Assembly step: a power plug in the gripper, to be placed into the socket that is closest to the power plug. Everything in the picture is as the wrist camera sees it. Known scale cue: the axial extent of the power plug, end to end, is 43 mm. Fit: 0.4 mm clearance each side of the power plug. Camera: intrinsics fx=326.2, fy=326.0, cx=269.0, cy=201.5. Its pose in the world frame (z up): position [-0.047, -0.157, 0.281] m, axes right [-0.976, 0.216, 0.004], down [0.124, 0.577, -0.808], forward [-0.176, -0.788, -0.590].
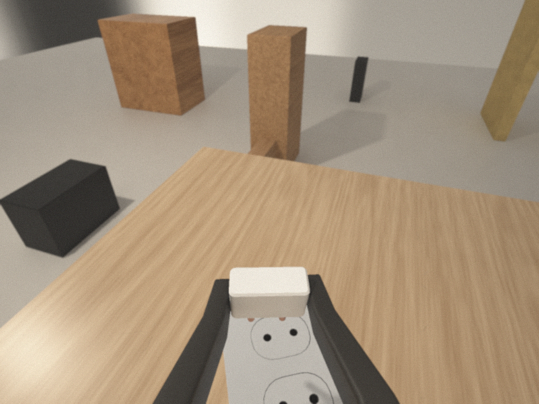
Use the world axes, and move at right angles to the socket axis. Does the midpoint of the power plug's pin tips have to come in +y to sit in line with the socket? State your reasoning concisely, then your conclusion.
Move right ≈ 9.3 mm, along [-0.97, 0.24, 0.00]
Move away from the camera ≈ 11.7 mm, along [-0.24, -0.97, 0.00]
y: 9.3 × 0.24 + 11.7 × -0.97 = -9.1 mm
Answer: no
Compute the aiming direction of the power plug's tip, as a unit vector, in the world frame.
[0.00, -0.15, -0.99]
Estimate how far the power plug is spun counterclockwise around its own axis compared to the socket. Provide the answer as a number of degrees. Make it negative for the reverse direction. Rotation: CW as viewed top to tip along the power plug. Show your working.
Across its tip, its midline runs from [247, 318] to [285, 318]
Matched to the socket, that would run from [247, 322] to [285, 314]
So it's rolled about 10° clockwise
Answer: -10
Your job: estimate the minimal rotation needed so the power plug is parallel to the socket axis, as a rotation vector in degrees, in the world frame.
[9, 0, 0]
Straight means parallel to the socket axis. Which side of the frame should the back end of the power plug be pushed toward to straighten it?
Left
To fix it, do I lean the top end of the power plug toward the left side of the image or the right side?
Left side
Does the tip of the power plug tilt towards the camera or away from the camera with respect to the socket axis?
away
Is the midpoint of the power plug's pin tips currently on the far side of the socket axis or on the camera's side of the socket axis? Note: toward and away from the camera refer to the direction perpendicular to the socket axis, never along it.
camera's side
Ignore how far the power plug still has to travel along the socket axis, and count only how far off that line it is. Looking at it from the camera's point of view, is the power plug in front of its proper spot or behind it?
front
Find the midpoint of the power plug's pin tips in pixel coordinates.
[266, 318]
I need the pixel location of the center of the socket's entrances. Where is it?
[280, 334]
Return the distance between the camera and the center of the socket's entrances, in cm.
24.8 cm
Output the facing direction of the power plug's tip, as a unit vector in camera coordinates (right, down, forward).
[-0.04, 0.71, 0.70]
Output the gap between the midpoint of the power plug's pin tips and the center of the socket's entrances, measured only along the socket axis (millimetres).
36.3
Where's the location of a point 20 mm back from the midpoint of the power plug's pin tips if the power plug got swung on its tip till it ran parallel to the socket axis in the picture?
[266, 297]
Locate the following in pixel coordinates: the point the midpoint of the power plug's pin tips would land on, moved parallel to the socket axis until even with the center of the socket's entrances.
[266, 350]
